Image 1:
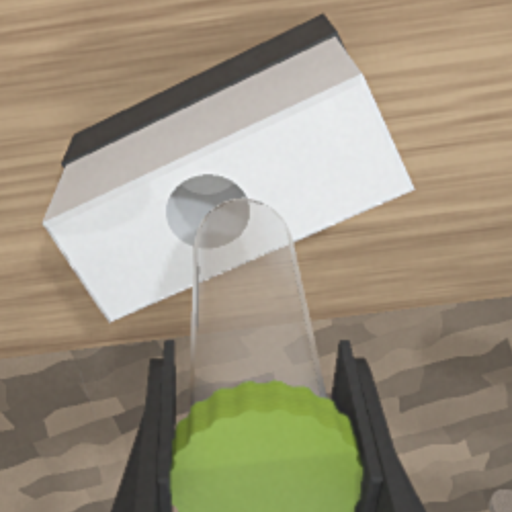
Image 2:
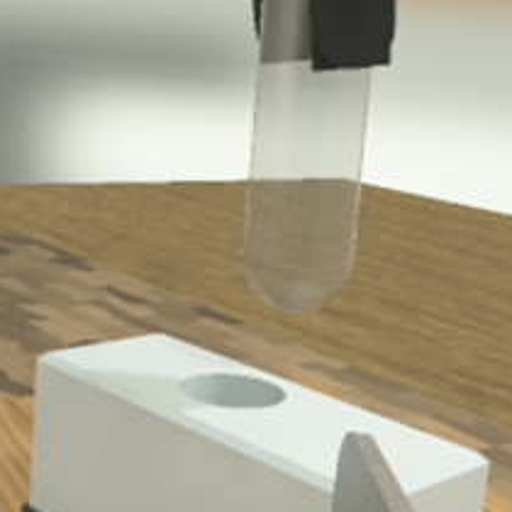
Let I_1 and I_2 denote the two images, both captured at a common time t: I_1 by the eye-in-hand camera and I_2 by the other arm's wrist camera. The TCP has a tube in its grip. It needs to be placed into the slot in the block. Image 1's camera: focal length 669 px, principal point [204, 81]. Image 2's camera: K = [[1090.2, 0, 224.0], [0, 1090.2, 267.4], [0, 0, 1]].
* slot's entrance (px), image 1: [207, 212]
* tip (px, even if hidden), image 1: [241, 222]
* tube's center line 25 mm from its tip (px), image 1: [246, 282]
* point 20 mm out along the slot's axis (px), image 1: [208, 251]
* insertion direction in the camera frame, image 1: [-0.01, -0.33, 0.94]
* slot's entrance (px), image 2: [232, 390]
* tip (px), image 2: [293, 309]
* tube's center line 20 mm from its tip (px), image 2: [301, 219]
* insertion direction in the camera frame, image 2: [-0.08, 0.97, 0.21]
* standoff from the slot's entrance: 21 mm
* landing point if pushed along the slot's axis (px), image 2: [283, 401]
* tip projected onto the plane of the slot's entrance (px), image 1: [236, 183]

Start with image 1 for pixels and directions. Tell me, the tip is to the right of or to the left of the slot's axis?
right

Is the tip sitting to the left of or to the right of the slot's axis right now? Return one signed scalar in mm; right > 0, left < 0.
+9

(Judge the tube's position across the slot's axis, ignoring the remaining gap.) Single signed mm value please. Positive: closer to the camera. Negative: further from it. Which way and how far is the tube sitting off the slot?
9

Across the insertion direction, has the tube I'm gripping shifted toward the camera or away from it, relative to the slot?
It has shifted toward the camera.
